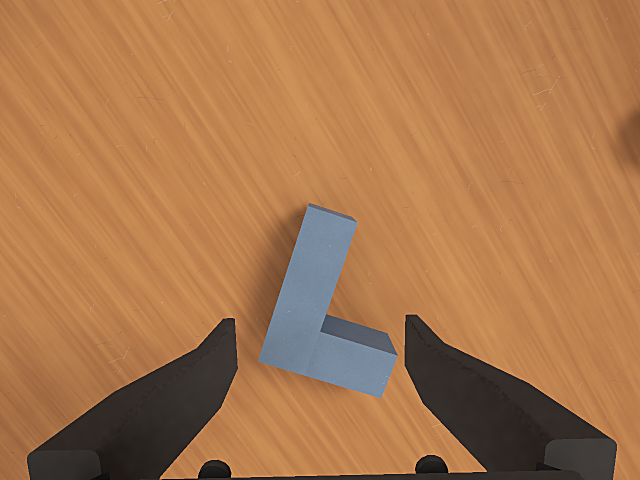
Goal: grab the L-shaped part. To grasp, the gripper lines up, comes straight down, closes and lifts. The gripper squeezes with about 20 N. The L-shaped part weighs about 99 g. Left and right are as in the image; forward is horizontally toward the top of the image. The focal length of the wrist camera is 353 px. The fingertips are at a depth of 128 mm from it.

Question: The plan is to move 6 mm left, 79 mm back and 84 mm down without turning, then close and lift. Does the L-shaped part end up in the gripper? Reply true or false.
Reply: false

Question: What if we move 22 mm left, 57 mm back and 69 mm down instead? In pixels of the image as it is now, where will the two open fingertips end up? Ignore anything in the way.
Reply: (228, 383) and (333, 381)

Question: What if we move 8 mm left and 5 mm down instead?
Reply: (217, 337) and (379, 334)

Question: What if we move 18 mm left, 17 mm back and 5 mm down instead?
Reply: (194, 380) and (353, 377)

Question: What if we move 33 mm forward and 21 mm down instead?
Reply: (245, 243) and (395, 240)

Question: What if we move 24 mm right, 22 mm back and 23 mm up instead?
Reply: (298, 446) and (496, 441)

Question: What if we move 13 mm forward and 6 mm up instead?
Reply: (231, 316) and (410, 312)
